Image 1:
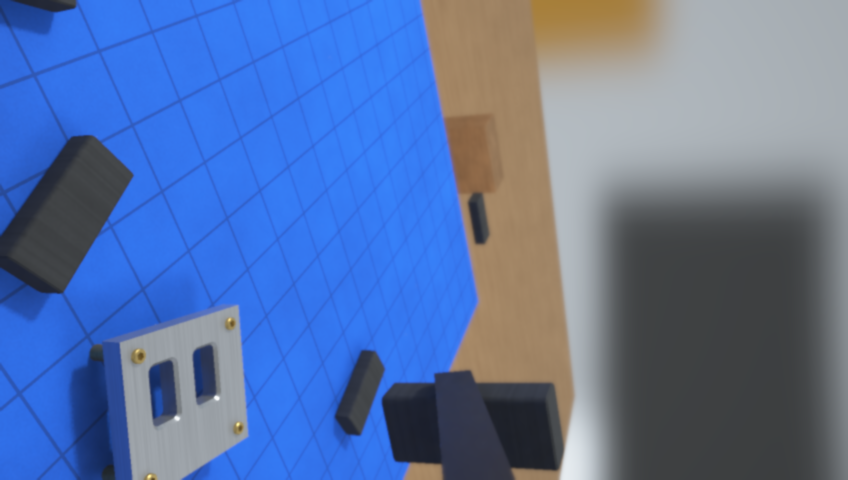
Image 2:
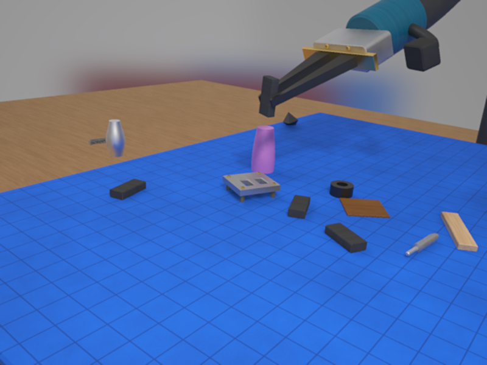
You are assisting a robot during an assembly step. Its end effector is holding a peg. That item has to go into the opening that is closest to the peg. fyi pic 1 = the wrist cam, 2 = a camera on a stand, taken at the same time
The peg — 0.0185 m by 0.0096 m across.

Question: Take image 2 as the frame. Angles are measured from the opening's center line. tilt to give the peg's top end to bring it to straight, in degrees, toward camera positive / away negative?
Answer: -4°

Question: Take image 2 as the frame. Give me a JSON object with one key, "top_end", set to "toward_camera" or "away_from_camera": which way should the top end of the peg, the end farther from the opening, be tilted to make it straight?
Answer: {"top_end": "away_from_camera"}

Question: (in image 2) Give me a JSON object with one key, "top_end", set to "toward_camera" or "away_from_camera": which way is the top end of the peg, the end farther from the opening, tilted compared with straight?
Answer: {"top_end": "toward_camera"}

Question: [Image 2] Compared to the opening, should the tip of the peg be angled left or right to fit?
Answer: Right.

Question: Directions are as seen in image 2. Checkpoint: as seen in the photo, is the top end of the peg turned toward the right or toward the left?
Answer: right

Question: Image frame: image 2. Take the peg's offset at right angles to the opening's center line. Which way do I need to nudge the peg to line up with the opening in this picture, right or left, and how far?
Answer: Left, 1 mm
